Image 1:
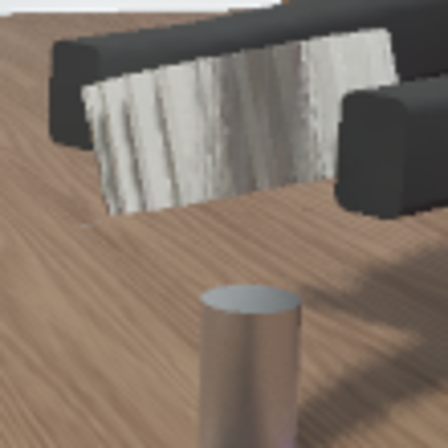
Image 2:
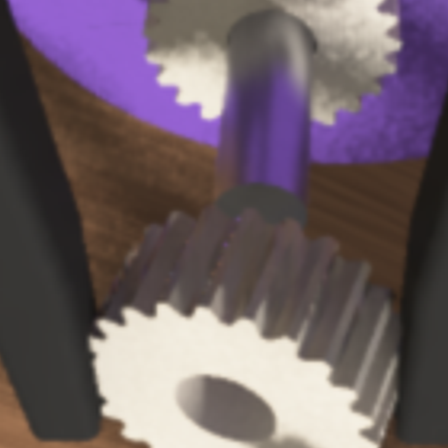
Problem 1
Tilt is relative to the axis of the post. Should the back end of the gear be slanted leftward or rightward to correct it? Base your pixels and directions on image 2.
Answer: It should be slanted rightward.
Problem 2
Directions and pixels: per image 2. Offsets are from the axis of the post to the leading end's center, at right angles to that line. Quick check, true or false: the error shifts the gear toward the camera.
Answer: False
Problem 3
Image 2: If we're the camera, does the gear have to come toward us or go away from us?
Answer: toward us
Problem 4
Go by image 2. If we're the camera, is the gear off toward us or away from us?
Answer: away from us
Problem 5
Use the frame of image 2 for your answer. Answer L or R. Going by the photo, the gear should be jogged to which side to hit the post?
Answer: L
